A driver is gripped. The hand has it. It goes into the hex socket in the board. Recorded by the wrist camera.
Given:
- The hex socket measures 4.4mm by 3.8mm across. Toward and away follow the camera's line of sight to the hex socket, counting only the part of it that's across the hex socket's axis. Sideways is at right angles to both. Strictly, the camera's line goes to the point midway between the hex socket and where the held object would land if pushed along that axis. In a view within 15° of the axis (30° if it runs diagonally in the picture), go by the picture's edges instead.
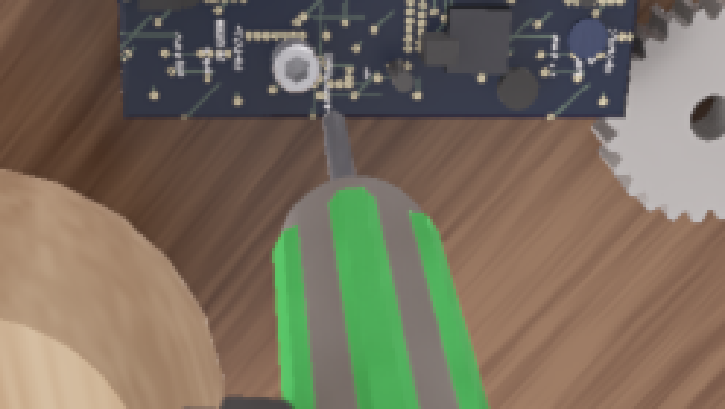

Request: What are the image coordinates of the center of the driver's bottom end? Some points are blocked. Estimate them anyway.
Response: x=333, y=121
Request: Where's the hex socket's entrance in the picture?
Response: x=297, y=69
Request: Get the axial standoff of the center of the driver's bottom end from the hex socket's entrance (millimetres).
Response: 27.9
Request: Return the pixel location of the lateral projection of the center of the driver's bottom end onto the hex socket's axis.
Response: x=317, y=121
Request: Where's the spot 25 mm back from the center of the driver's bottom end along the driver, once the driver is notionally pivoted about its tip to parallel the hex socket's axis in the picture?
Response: x=356, y=177
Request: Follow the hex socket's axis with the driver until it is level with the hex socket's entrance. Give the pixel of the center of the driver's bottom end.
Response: x=312, y=69
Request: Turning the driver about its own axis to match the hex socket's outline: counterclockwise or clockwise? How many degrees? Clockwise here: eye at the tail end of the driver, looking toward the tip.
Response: Can't tell exactly from this view: somewhere between 17° clockwise and 15° counterclockwise. I'd look again from closer, or from another side.
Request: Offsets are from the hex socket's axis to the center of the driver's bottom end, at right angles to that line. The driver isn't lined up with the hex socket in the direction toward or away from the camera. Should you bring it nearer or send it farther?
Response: Nearer
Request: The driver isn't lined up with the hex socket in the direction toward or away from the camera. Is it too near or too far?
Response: Too far
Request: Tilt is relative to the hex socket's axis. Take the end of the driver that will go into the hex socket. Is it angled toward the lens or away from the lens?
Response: Away from the lens
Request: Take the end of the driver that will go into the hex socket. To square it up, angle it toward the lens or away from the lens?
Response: Toward the lens
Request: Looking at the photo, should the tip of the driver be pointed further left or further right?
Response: It should be pointed further left.
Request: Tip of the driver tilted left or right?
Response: Right
